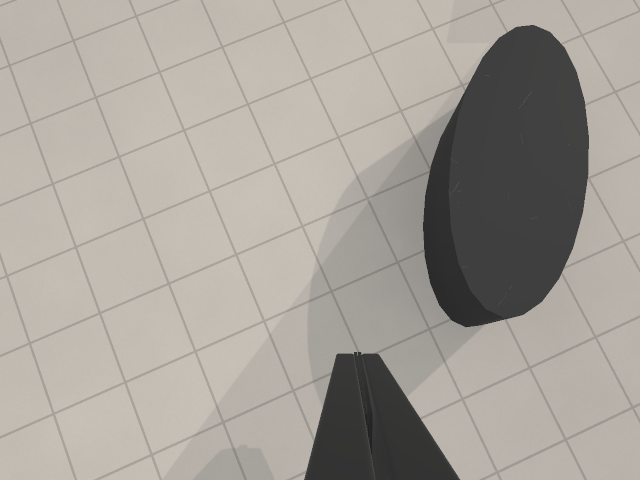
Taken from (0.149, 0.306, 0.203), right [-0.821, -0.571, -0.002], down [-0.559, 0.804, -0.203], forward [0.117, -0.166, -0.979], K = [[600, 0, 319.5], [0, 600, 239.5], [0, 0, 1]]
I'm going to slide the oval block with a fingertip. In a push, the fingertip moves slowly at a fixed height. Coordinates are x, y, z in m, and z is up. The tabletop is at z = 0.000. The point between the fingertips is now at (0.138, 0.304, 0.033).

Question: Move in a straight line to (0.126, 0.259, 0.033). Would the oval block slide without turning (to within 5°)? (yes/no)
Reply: no

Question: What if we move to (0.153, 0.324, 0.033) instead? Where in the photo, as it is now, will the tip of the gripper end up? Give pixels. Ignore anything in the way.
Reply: (272, 411)

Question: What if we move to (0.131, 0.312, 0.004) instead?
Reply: (357, 412)

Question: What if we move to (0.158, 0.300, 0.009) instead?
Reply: (307, 333)
